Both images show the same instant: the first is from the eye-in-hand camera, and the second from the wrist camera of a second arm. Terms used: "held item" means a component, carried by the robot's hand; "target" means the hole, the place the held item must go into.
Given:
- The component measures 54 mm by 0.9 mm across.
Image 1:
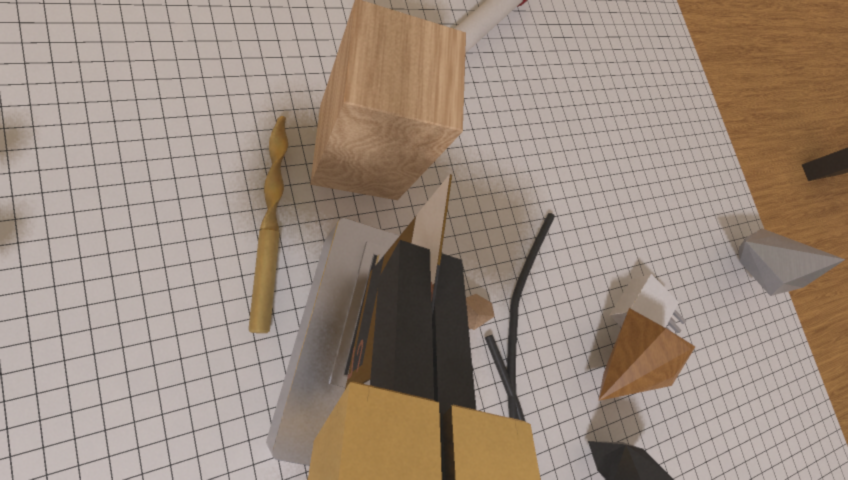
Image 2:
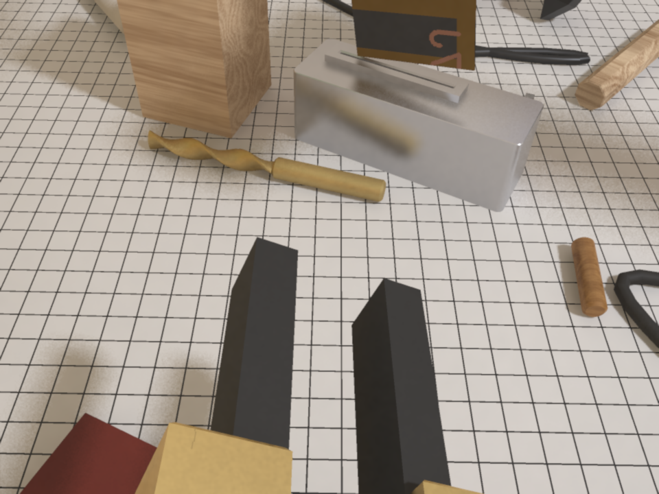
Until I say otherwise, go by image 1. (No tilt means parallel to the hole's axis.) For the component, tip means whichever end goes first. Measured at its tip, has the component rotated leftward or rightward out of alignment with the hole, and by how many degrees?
Leftward, 2°

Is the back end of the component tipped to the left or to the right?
right

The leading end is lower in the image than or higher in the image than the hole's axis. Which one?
Lower

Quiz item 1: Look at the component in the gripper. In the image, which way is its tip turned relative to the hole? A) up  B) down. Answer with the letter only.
B

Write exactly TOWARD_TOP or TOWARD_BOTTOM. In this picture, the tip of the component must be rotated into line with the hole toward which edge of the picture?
TOWARD_TOP
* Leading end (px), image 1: (358, 329)
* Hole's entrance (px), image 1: (361, 312)
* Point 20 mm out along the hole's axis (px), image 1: (373, 306)
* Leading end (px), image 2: (413, 62)
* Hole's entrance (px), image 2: (395, 68)
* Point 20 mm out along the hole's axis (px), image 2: (399, 26)
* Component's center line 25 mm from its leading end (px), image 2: (411, 5)
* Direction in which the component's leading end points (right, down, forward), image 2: [0.13, 0.73, 0.67]
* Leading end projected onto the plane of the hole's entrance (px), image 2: (412, 74)
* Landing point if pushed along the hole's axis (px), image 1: (355, 330)
